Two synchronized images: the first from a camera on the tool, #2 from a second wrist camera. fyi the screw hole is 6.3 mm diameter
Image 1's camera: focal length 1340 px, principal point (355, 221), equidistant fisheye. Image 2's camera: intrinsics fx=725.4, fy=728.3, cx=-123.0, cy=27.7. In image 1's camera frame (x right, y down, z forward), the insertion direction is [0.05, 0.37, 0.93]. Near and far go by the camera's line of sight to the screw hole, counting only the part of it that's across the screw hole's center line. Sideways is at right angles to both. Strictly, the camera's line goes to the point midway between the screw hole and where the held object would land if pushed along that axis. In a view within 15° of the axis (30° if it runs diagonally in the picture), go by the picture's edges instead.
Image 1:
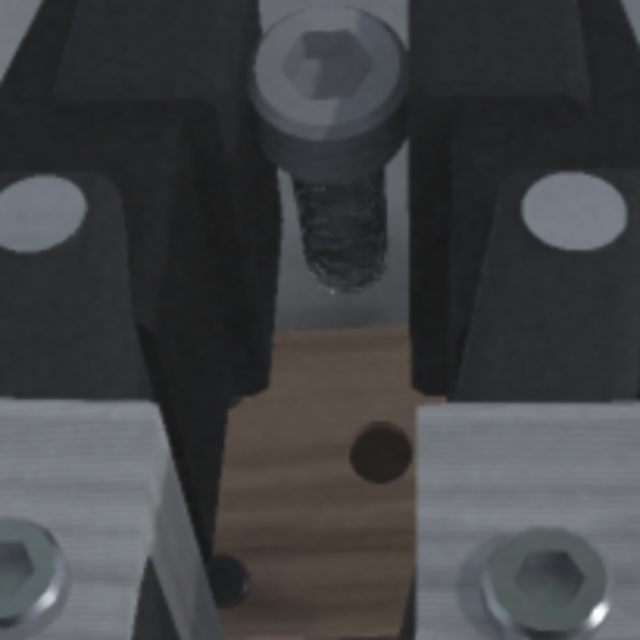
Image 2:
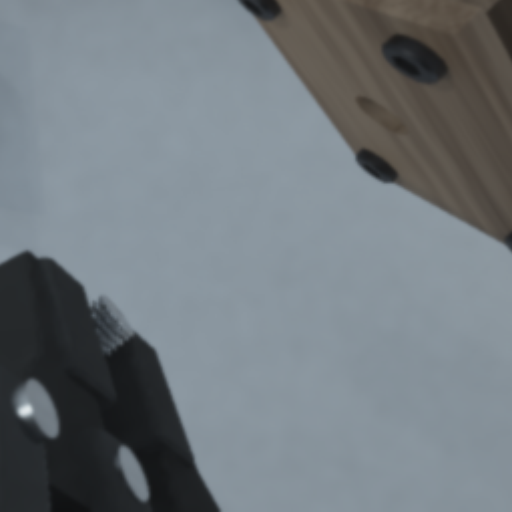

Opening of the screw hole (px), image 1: (380, 452)
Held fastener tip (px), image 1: (347, 258)
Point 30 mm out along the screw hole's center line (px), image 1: (369, 369)
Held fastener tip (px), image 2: (118, 313)
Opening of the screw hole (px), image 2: (381, 115)
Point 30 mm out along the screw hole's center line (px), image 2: (190, 297)
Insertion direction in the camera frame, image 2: [0.70, -0.71, -0.05]
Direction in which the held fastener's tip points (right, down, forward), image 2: [0.73, -0.66, -0.16]
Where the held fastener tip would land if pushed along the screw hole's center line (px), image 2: (340, 100)
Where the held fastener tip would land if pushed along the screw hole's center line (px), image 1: (367, 391)

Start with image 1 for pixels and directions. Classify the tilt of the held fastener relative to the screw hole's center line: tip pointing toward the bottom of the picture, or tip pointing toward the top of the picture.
Down

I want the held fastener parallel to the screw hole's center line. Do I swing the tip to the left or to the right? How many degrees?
0°

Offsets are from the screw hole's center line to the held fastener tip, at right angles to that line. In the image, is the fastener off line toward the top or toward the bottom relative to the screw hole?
Toward the top

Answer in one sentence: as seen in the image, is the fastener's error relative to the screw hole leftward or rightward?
Its error is leftward.

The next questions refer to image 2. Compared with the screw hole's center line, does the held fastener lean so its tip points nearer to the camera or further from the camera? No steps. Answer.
Nearer

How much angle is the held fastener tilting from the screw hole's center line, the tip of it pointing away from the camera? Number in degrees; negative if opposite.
-4
